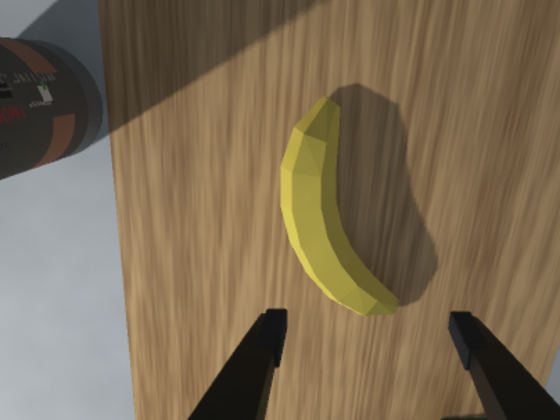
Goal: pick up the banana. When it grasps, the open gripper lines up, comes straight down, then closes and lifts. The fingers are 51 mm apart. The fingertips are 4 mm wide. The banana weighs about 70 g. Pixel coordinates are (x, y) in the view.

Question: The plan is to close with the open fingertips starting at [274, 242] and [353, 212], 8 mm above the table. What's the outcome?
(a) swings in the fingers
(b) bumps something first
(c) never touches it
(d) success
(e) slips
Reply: d
